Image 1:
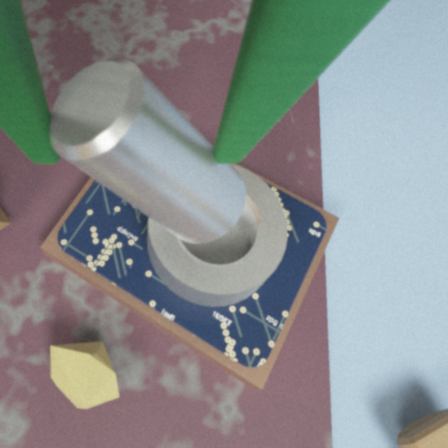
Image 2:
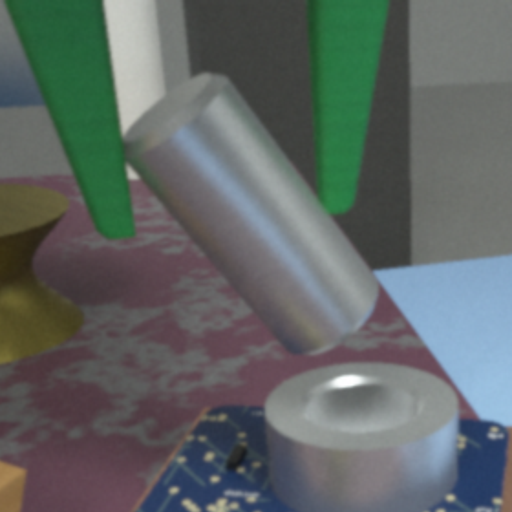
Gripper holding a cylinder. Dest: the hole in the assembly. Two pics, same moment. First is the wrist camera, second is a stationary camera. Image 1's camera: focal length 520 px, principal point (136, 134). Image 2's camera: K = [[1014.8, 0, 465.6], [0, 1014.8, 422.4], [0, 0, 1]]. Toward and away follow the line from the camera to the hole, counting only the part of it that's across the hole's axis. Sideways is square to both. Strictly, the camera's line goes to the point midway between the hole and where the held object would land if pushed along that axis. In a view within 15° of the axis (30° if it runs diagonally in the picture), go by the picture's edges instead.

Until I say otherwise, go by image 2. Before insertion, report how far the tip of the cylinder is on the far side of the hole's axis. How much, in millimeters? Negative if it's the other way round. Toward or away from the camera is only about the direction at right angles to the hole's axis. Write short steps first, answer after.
Image 2: leading end at (336, 321), hole at (362, 402)
Image 1: leading end at (207, 203), hole at (217, 223)
Let g be the gap along the axis, d the offset away from image 2's camera, and s the offset to the right in image 2
s ≈ -4.4 mm
In image 2 it looks 15.8 mm out along the axis: 0.89 g + 0.45 d + 0.01 s = 15.8
In image 1 it looks 3.5 mm out along the axis: 0.36 g + 0.93 d + 0.09 s = 3.5
Solving: g = 19.5 mm, d = -3.4 mm
Answer: -3.4

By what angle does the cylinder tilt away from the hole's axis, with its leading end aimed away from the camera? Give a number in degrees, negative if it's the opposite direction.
+7

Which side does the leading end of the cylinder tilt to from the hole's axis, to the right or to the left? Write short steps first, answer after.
Leading end at (336, 321)
30 mm back along its center line: (237, 197)
If it were straight, that would be at (329, 163)
The difference has a component of 92.4 px to the left
At about 5.75 px/mm, that's 92.4 / 5.75 = 16.1 mm
Its tail end leans asin(16.1 / 30) = 32° that way, so its leading end points to the right
Answer: Right
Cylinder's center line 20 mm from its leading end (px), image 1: (167, 169)
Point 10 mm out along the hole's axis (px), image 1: (222, 210)
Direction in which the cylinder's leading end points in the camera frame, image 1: [0.54, 0.47, 0.70]
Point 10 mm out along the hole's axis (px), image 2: (360, 357)
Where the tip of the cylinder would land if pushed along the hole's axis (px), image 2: (340, 411)
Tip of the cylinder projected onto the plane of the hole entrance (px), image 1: (199, 229)

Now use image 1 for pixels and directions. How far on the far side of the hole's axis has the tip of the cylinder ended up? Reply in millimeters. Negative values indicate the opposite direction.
-3.5
